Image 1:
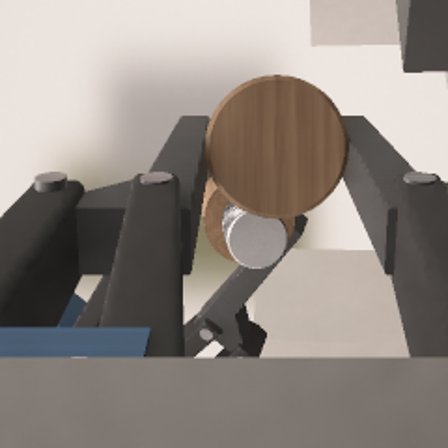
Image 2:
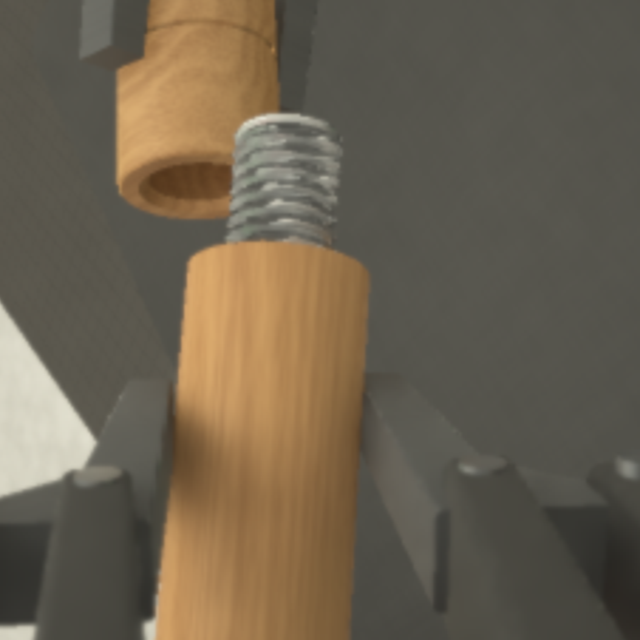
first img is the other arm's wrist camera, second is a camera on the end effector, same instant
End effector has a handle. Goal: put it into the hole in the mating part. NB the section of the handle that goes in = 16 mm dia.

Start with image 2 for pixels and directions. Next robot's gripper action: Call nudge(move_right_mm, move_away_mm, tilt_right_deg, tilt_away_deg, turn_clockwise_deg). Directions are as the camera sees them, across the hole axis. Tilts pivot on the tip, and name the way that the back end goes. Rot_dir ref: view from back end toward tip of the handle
nudge(-14.0, 21.6, 6, 0, 0)
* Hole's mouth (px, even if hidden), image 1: (269, 137)
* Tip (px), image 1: (257, 239)
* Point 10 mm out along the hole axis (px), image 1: (267, 135)
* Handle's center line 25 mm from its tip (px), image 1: (248, 216)
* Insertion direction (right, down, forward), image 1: [0.00, 0.02, -1.00]
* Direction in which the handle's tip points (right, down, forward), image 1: [0.09, 0.09, -0.99]
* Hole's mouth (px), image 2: (200, 189)
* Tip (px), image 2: (288, 137)
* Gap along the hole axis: 2 mm
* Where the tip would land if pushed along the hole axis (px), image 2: (287, 125)
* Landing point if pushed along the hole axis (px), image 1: (258, 240)
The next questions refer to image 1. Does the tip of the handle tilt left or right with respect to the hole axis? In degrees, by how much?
Right, 5.1 degrees
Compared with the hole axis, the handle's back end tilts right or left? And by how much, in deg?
Left, 5.1 degrees
